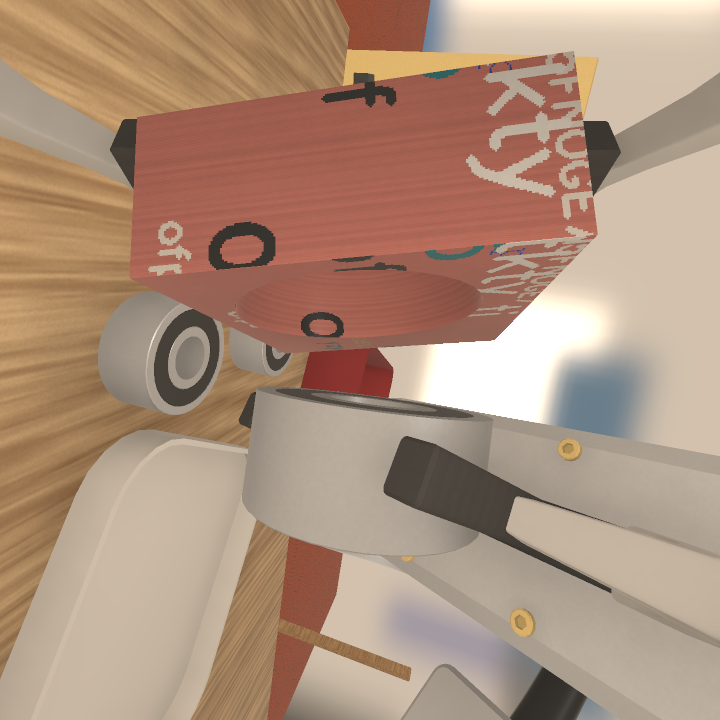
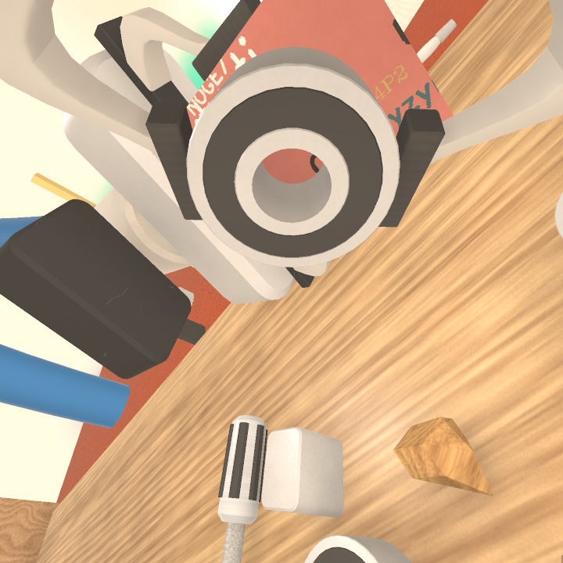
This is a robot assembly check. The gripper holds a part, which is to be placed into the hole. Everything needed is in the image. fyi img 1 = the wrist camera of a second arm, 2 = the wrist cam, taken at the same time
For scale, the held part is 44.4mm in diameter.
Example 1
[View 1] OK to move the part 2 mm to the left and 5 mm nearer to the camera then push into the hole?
No. Swing the part's tail end 10° to the right and 6° nearer to the camera, pivoting on its leading end. Then make that move, and slide it straight in.
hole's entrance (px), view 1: (359, 313)
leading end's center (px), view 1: (373, 401)
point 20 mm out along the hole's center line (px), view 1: (363, 420)
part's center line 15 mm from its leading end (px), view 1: (363, 479)
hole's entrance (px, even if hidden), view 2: (295, 151)
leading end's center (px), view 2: (292, 152)
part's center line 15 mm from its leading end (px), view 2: (291, 178)
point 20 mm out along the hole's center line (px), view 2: (280, 174)
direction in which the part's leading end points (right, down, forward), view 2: [0.04, -0.68, 0.73]
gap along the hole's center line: 16 mm
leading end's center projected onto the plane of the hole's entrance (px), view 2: (304, 136)
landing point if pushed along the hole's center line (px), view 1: (370, 319)

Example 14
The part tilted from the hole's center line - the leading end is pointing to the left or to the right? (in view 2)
left

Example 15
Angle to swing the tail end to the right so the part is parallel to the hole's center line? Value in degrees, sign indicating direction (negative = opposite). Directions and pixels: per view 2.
-11
